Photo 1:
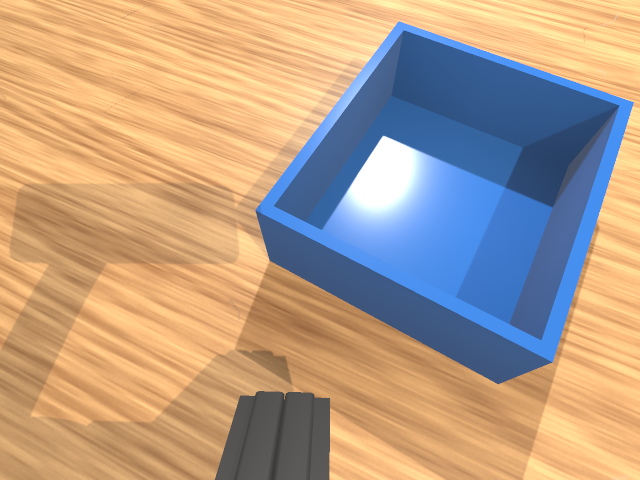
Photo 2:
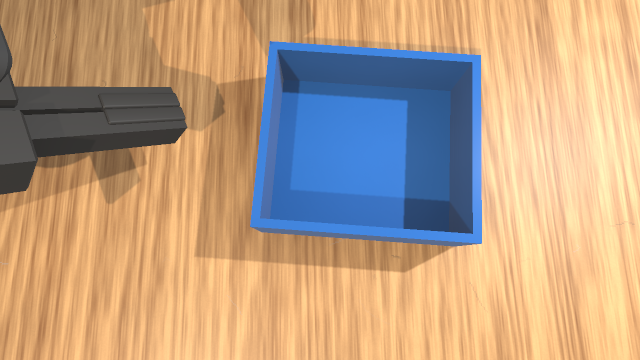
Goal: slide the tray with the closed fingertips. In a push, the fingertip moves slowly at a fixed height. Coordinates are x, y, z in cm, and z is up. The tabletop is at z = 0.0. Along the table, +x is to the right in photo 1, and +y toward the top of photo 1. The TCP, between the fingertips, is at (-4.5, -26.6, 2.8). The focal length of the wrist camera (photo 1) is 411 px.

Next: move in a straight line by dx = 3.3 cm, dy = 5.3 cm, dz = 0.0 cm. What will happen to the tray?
It slides along with almost no turn.

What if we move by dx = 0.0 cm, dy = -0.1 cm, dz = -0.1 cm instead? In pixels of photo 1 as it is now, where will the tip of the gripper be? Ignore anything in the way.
(285, 423)

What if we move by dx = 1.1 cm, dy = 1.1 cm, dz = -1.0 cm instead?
(328, 380)

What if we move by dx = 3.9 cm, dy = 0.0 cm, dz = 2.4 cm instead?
(467, 411)

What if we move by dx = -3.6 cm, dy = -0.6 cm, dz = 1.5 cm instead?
(114, 443)
